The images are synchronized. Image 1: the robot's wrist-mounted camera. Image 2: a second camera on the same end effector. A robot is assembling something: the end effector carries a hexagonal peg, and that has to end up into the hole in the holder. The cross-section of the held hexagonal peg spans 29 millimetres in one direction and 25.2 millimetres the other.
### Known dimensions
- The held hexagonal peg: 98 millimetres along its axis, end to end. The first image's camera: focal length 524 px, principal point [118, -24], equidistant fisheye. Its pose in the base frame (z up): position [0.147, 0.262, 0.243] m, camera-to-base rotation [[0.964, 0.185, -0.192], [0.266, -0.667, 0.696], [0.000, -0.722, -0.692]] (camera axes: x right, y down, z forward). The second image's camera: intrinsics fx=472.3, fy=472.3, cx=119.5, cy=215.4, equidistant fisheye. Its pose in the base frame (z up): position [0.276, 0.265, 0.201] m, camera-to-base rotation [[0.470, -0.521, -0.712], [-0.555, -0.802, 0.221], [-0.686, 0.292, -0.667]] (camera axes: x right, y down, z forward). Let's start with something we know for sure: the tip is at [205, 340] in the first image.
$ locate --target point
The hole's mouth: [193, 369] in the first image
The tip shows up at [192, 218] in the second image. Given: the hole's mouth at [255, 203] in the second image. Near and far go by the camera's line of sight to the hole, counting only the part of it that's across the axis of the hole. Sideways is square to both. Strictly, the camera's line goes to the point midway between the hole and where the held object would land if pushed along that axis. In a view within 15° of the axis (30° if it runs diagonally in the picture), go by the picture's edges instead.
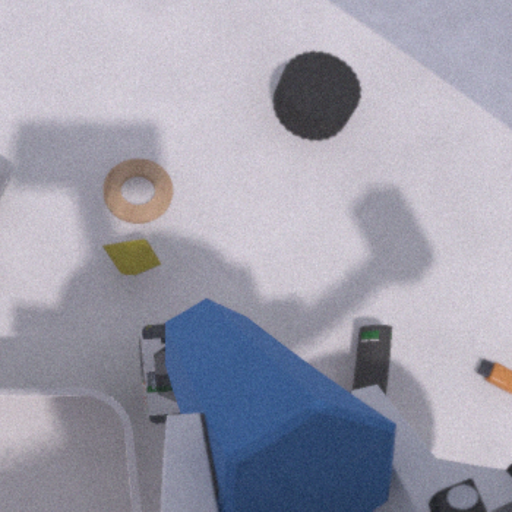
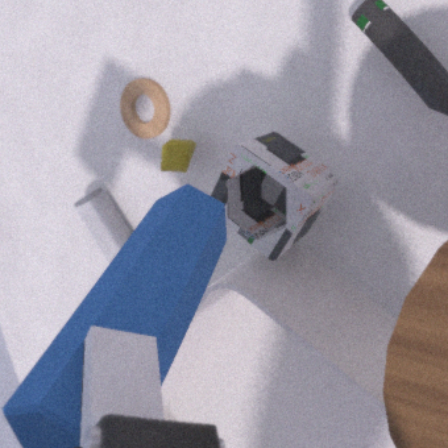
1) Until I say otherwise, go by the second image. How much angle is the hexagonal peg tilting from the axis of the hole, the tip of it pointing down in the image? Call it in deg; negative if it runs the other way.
-19
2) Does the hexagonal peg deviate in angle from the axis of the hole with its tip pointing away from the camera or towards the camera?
away
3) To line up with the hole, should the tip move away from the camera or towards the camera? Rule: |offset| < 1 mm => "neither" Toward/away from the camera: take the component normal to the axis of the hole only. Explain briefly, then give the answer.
Tip at [192, 218], hole at [255, 203]
Gap along the axis ≈ 35.5 mm
Pushed straight in, it lands at [241, 192]
Its miss has a component of 7.6 px away from the camera
Scale that way ≈ 2.01 px/mm
Offset = 7.6 / 2.01 = 3.8 mm
Final answer: towards
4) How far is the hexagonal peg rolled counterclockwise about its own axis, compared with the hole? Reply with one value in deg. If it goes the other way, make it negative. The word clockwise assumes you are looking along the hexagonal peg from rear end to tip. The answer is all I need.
-4
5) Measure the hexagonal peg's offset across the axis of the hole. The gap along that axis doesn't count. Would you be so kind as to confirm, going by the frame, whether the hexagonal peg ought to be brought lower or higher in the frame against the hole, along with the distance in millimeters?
Lower, 6.7 mm
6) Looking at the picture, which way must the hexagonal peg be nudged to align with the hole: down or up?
Down
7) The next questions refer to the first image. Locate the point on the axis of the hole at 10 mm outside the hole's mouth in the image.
[197, 368]
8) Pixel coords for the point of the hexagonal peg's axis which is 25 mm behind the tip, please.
[220, 361]
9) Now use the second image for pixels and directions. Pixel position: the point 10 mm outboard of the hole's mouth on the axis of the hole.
[244, 210]
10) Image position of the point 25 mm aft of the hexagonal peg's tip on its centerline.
[170, 257]
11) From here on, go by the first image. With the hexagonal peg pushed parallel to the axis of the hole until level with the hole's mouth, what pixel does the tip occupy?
[191, 350]
